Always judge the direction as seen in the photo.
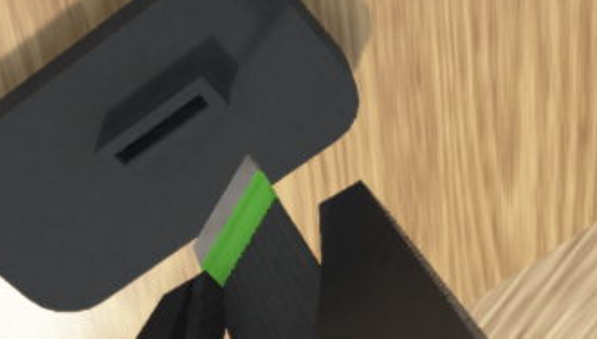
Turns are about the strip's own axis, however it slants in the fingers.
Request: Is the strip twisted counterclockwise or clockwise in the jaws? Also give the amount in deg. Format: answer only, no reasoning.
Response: Counterclockwise, 16.7 deg
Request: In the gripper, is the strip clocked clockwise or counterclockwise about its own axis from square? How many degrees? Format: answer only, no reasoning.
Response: Counterclockwise, 16.7 deg
